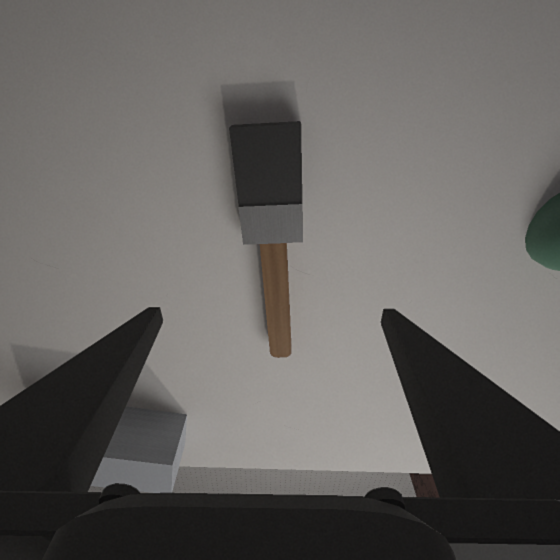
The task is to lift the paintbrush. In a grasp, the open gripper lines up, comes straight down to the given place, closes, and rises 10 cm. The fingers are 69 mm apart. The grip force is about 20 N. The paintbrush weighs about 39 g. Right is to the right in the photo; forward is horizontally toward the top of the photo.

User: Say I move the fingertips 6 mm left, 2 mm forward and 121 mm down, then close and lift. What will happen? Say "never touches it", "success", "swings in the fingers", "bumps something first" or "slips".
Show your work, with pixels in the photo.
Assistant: Open fingertips: (213, 190) and (324, 191)
Their height above the table: 7 mm
Way in: clear.
The fingers overlap it by 5 mm from their tips.
Width at the pads: 39 mm
Once gripped, the pads press on it head-on.
Weight: about 39 g
Center of mass: (273, 241), 35 mm horizontally from the middle of where it's gripped
The pads can hold that.
Answer: success
